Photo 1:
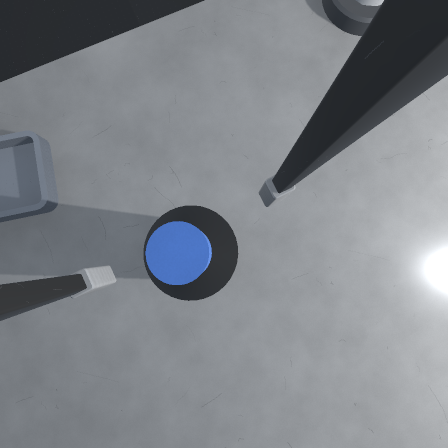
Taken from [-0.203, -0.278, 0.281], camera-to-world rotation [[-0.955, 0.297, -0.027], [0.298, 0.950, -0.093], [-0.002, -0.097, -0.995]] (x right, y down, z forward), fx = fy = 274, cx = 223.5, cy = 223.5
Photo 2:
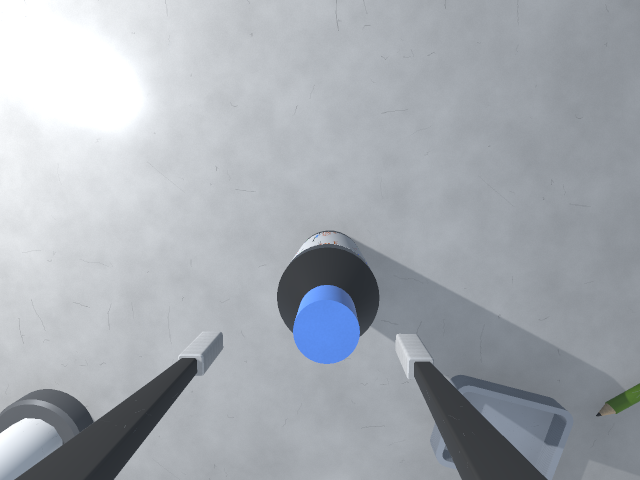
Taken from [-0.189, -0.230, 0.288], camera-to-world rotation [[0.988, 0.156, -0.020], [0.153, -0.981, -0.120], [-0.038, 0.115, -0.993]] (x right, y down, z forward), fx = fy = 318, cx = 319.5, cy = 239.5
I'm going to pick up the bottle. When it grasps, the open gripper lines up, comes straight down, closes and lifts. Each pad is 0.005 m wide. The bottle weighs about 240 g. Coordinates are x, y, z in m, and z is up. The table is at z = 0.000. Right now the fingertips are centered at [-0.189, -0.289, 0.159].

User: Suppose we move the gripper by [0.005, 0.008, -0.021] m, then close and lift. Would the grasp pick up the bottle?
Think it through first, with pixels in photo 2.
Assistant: Open fingertips: [249, 309] and [399, 310]
Their height above the table: 0.138 m
Way in: clear.
The fingers overlap it by 0.021 m from their tips.
Width at the pads: 0.027 m
Once gripped, the pads press on it head-on.
Weight: about 240 g
Center of mass: [328, 279], 0.002 m horizontally from the middle of where it's gripped
The pads can hold that.
Answer: Yes
